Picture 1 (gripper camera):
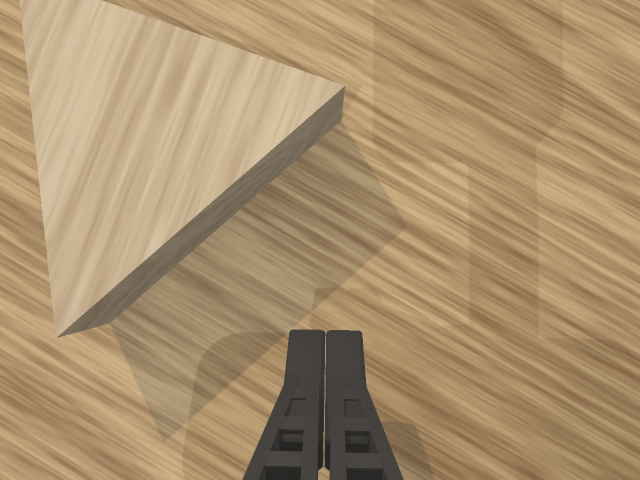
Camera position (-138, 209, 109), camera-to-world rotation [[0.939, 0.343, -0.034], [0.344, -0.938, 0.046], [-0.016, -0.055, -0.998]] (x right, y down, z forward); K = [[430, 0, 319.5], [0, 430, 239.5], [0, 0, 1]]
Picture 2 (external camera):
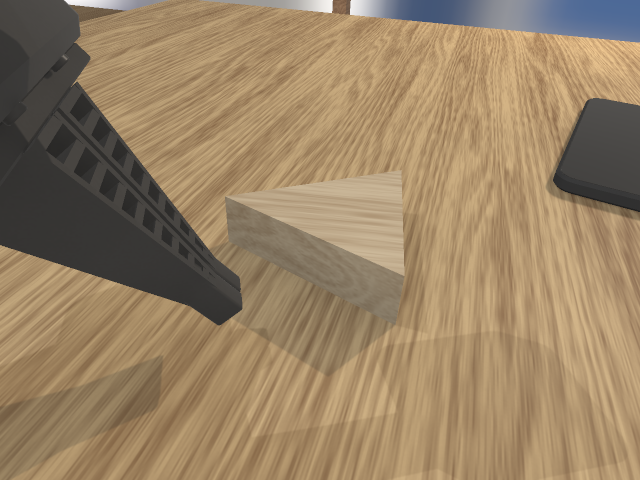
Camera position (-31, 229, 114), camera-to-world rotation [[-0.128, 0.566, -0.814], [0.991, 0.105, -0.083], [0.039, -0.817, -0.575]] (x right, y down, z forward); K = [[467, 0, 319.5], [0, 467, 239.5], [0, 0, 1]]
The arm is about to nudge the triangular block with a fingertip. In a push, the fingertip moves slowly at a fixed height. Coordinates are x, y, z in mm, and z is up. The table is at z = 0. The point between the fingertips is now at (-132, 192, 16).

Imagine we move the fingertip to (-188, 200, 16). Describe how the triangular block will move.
It slides, and turns clockwise by about 30° (seen from above).

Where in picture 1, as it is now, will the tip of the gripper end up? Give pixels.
(97, 224)

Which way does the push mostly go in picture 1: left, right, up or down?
left
